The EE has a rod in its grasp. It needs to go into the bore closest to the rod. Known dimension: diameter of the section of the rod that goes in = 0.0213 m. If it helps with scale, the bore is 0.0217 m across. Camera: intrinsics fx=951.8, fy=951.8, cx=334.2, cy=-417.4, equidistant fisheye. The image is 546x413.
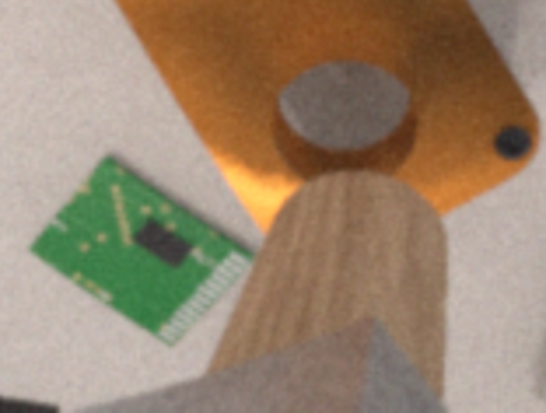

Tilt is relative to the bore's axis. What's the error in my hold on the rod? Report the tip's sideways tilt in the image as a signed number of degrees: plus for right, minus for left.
7°
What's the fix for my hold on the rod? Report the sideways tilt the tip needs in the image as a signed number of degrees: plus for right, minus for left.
-7°
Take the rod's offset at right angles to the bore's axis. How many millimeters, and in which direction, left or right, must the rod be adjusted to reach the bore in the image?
1 mm, left
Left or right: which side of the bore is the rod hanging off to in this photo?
right
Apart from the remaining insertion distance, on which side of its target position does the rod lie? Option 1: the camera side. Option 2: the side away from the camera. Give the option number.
2
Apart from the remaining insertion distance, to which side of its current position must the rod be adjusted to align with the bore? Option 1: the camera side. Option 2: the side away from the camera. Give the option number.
1
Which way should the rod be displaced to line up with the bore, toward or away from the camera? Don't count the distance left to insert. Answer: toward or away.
toward
